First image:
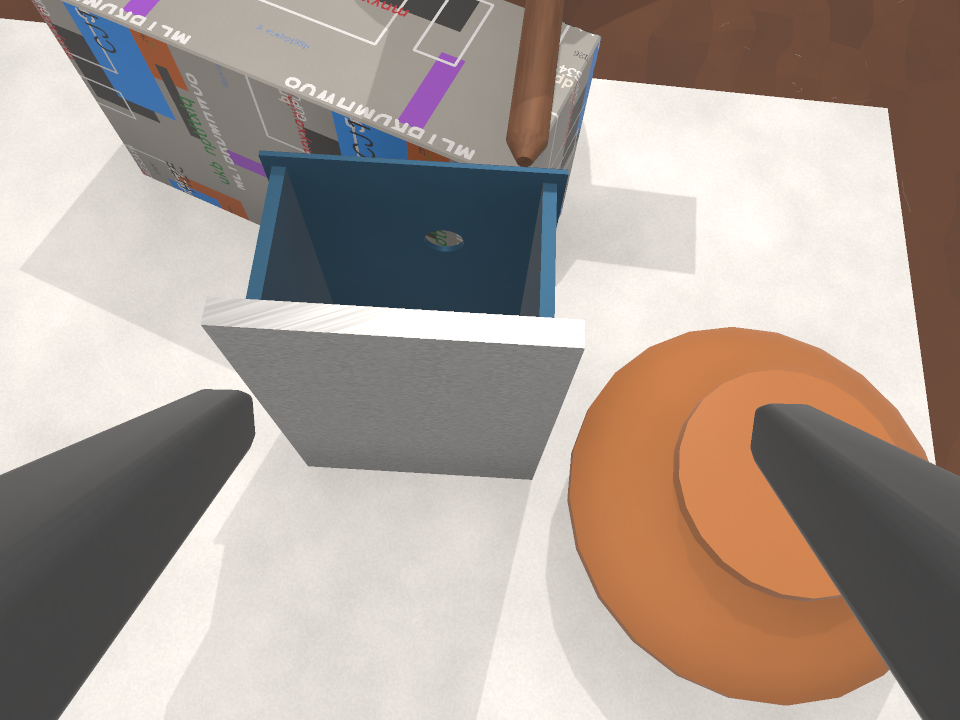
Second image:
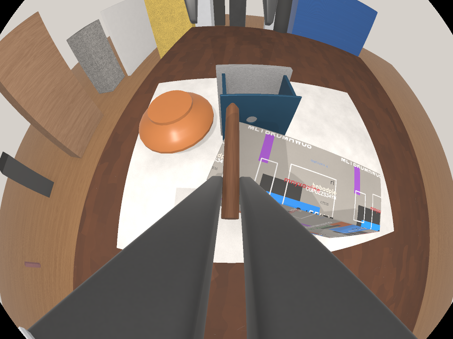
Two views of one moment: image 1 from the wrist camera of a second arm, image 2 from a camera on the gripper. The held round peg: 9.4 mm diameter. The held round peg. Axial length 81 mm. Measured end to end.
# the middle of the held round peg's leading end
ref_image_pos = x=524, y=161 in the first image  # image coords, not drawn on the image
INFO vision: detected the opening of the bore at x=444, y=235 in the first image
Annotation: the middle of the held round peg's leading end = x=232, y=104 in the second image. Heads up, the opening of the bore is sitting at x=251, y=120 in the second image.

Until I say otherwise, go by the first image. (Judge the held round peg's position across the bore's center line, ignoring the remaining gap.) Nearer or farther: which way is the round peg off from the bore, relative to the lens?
Nearer
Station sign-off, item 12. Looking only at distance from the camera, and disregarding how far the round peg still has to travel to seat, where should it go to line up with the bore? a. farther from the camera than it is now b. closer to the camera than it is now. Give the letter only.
a
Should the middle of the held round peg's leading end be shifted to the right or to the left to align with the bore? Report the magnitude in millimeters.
17.4 mm left
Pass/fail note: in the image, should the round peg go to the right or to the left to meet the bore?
To the left
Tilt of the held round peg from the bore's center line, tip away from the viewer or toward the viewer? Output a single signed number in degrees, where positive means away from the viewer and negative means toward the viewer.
0
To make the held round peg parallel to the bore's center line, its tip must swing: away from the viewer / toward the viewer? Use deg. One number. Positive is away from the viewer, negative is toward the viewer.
0
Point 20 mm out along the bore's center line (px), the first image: x=450, y=169
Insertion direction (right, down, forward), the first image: [-0.05, 0.92, -0.38]
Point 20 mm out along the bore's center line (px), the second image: x=254, y=138
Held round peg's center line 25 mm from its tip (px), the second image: x=232, y=130
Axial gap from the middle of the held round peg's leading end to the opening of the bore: 4.9 mm
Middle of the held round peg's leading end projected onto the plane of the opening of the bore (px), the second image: x=232, y=100
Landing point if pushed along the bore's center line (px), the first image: x=523, y=180
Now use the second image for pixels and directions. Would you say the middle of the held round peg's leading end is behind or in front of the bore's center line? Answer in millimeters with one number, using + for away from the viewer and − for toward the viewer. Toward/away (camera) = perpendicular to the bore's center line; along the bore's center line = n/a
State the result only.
-26.8
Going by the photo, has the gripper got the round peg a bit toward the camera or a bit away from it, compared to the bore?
A bit toward the camera, 26.8 mm.
